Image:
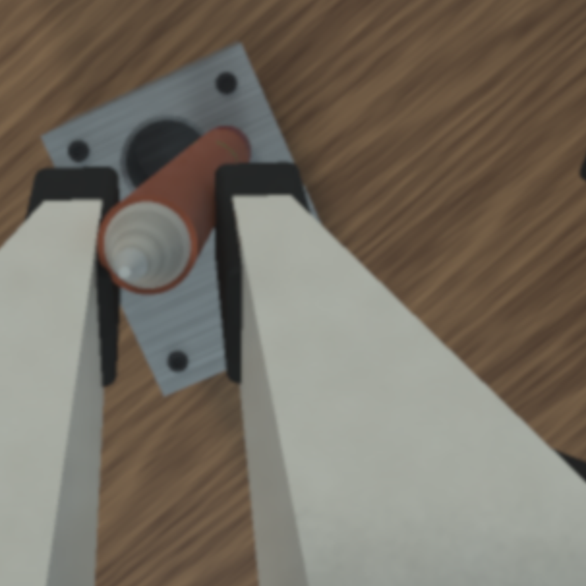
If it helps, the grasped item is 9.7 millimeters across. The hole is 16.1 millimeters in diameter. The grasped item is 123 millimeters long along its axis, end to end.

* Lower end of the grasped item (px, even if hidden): (225, 151)
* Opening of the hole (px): (167, 162)
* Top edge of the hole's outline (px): (167, 120)
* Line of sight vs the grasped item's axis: 6°
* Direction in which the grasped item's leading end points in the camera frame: [0.12, -0.17, 0.98]
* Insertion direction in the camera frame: [0.05, -0.19, 0.98]
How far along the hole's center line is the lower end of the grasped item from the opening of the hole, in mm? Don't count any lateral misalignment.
Hard to tell when looking along the axis: probably 0 to 8 mm. A look from the side would help.
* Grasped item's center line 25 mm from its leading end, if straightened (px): (226, 166)
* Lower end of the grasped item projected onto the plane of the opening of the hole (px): (225, 149)
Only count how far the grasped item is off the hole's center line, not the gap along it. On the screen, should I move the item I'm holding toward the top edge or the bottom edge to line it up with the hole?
bottom
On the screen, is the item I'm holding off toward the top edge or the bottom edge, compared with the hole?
top
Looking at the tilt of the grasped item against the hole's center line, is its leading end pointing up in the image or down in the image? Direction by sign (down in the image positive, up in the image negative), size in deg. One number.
1
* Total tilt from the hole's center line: 4°
